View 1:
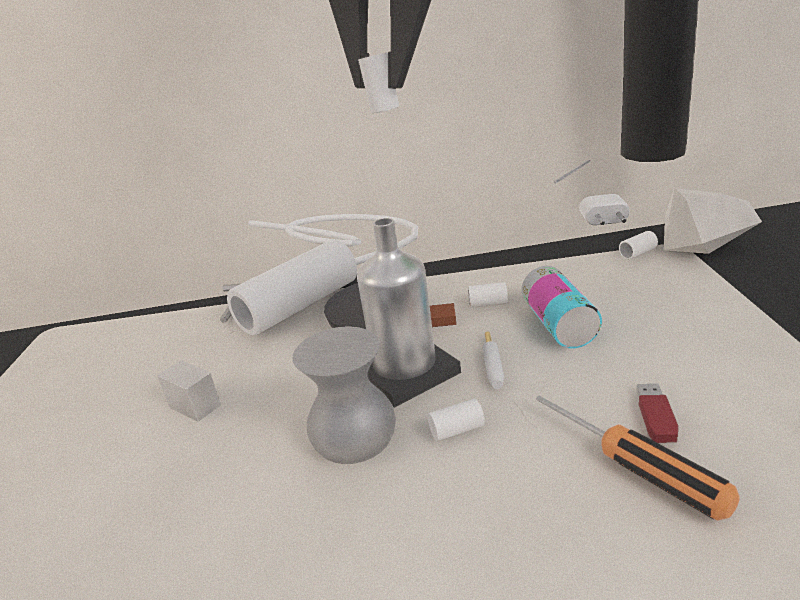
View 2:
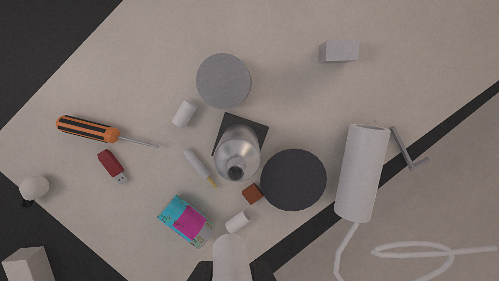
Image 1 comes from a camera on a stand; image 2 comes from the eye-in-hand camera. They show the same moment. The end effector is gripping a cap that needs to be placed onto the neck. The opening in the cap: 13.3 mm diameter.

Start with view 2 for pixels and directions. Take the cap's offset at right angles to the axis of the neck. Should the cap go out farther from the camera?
No

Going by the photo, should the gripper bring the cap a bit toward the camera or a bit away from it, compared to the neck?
A bit toward the camera, 15 mm.

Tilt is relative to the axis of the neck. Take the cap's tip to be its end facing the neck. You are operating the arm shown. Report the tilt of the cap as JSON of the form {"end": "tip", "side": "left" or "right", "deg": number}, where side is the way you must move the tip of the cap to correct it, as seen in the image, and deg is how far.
{"end": "tip", "side": "right", "deg": 8}

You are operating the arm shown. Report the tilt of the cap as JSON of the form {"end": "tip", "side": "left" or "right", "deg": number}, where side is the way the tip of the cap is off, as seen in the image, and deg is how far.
{"end": "tip", "side": "left", "deg": 8}
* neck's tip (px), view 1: [383, 221]
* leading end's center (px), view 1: [385, 109]
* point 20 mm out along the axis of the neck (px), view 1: [378, 188]
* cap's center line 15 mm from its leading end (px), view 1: [378, 81]
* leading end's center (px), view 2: [229, 247]
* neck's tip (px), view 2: [235, 173]
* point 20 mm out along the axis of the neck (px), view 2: [233, 184]
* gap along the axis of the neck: 60 mm
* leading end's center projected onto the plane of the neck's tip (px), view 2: [235, 192]
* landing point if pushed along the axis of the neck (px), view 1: [399, 213]
